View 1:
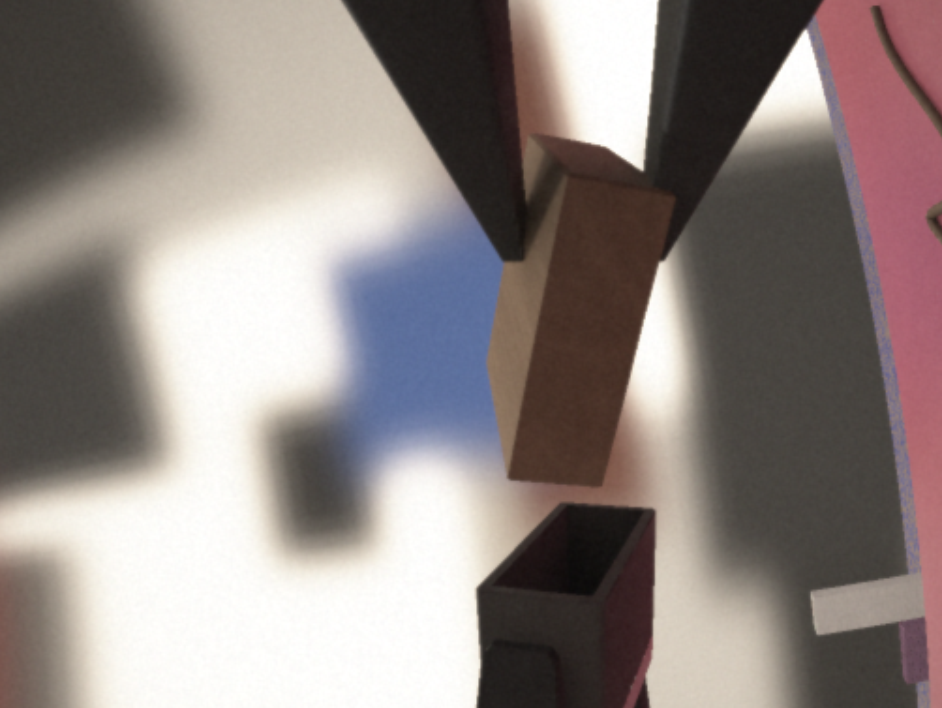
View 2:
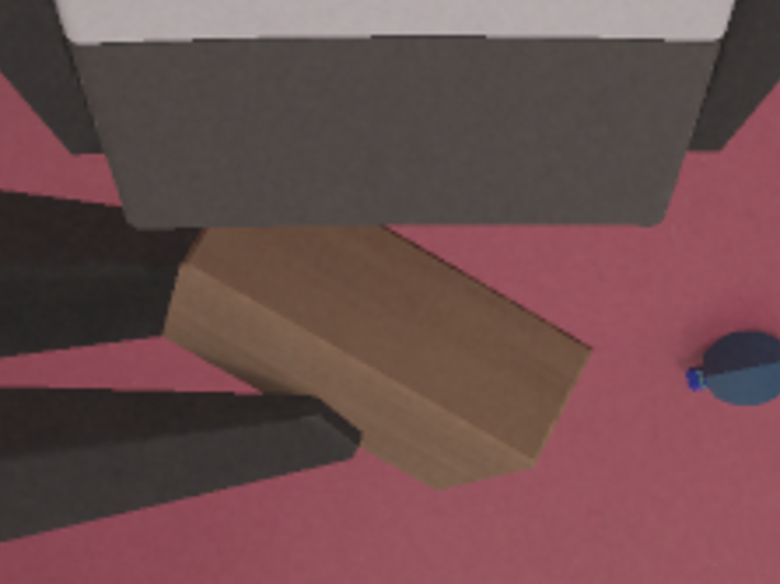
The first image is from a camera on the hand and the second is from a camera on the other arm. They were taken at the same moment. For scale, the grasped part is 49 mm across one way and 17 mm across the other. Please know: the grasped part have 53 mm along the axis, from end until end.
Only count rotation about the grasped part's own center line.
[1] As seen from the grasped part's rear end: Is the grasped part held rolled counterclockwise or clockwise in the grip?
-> counterclockwise
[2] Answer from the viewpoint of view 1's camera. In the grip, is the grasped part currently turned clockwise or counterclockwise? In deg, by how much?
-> 10.7° counterclockwise
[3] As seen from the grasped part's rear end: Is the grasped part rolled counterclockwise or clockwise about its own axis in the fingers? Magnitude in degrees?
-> 10.7° counterclockwise
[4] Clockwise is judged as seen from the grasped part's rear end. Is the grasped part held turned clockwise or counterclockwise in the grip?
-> counterclockwise
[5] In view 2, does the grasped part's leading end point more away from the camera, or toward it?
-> toward
